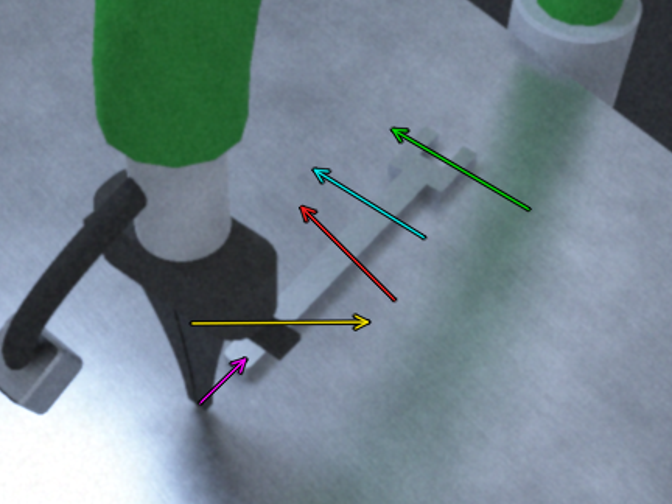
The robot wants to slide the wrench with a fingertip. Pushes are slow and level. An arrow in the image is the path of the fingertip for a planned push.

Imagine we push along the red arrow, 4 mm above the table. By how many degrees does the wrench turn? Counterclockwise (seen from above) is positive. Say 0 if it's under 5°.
-32
